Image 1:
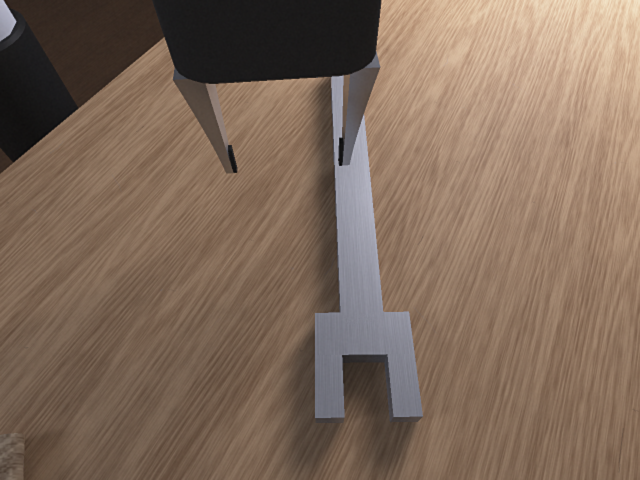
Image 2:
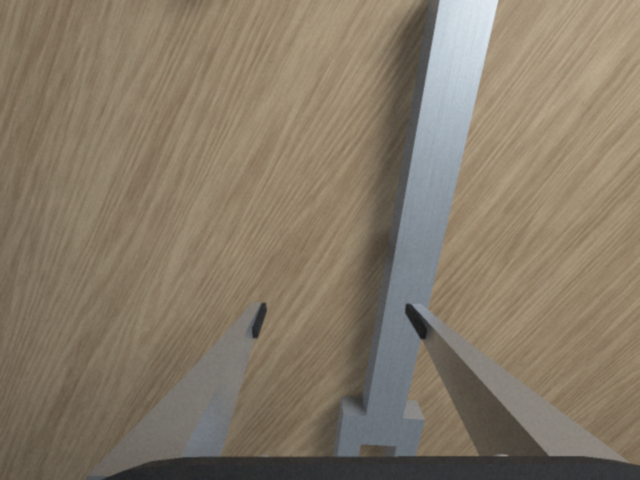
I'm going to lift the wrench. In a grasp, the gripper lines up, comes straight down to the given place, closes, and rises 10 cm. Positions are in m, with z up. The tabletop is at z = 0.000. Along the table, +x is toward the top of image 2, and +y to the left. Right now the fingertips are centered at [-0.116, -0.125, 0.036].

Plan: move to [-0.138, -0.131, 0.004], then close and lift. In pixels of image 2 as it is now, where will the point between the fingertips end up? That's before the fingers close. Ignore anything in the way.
[342, 311]

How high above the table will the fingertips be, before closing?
0.004 m

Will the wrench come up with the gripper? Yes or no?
No

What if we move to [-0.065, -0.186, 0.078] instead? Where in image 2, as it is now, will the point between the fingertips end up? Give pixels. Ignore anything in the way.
[586, 211]

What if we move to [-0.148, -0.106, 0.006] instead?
[299, 329]

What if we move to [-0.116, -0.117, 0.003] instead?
[317, 277]

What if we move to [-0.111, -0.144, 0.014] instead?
[369, 276]

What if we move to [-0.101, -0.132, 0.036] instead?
[352, 276]
